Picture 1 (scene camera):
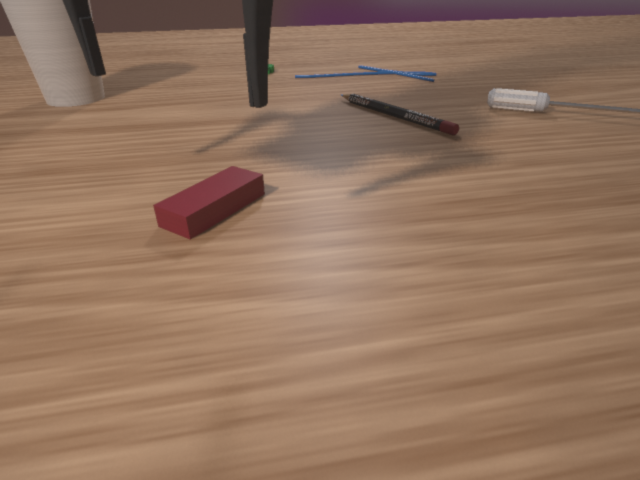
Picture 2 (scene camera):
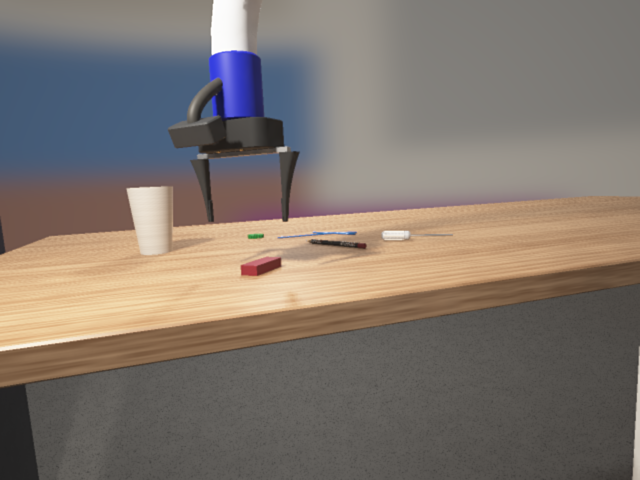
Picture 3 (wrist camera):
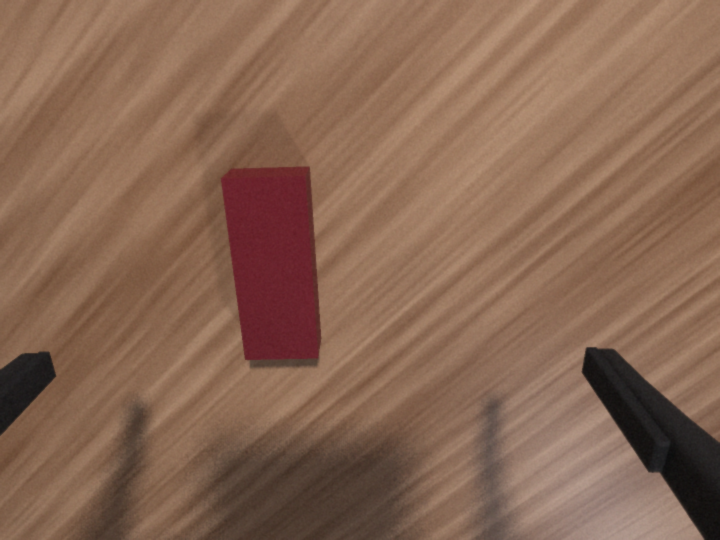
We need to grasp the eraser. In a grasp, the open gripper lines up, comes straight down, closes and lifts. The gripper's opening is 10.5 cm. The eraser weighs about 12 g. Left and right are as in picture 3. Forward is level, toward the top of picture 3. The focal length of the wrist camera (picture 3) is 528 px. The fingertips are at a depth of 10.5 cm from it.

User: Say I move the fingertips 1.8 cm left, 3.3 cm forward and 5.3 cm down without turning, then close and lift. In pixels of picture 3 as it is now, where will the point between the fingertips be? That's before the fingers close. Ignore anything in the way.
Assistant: (261, 145)

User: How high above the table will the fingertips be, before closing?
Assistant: 0.7 cm

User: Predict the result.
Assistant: The fingers miss it, and close on air.
